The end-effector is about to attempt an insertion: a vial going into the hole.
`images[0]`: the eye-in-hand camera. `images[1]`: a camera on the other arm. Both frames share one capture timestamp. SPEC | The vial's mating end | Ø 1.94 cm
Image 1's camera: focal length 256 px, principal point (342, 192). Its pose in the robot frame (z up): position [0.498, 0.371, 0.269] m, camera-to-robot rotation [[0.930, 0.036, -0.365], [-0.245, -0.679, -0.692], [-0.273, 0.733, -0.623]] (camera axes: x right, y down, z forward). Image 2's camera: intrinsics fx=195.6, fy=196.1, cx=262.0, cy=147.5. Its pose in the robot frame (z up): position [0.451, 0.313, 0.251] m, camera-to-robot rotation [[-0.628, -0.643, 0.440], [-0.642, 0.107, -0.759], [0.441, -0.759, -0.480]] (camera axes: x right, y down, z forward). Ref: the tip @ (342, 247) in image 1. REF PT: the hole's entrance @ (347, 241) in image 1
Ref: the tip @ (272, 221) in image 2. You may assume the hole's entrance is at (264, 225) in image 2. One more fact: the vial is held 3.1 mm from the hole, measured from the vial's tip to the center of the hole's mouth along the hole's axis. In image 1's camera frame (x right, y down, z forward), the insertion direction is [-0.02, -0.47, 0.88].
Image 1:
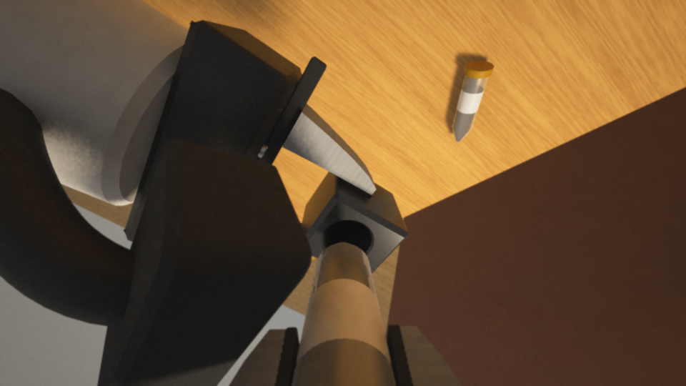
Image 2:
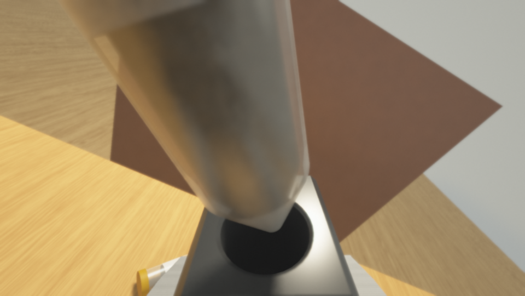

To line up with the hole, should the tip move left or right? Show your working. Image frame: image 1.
Tip at (342, 247), hole at (347, 241)
Gap along the axis ≈ 3.1 mm
Pushed straight in, it lands at (342, 242)
Its miss has a component of 4.9 px left
Scale that way ≈ 2.29 px/mm
Offset = 4.9 / 2.29 = 2.1 mm
=> Right
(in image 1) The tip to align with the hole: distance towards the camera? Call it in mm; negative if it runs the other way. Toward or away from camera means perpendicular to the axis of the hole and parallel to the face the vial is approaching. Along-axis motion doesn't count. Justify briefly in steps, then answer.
Image 1: tip at (342, 247), hole at (347, 241)
Image 2: tip at (272, 221), hole at (264, 225)
Let g be the gap along the axis, d the offset away from image 1's camera, and s the offset to the right in image 1
s ≈ -2.1 mm
In image 1 it looks 2.3 mm out along the axis: 0.63 g + 0.78 d + 0.01 s = 2.3
In image 2 it looks 1.7 mm across the axis (right is positive): 0.82 d - 0.58 s = 1.7
Solving: g = 3.0 mm, d = 0.6 mm
=> 0.6
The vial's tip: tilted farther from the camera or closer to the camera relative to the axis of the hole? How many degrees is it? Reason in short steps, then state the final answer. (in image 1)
If it were straight, the vial would be seen about 40° from end-on
It's seen about 25° from end-on
Its back end leans 40 - 25 = 15° closer to the camera, so its tip points farther from the camera
=> Farther, 15°
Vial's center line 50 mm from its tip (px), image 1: (343, 337)
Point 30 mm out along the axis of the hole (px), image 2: (263, 104)
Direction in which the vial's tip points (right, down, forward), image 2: [0.23, 0.76, 0.61]
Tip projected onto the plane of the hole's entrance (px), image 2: (272, 231)
